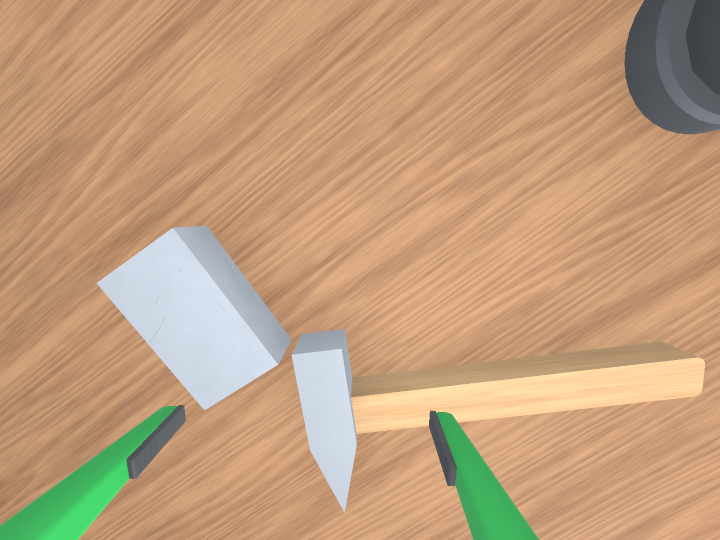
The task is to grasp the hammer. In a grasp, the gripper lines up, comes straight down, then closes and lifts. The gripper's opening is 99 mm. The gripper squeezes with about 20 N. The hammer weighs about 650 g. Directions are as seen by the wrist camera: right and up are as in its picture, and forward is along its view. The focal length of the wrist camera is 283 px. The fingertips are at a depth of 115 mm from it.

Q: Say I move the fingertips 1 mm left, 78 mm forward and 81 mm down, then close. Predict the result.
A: It swings in the fingers, since they grip too far from its center of mass.
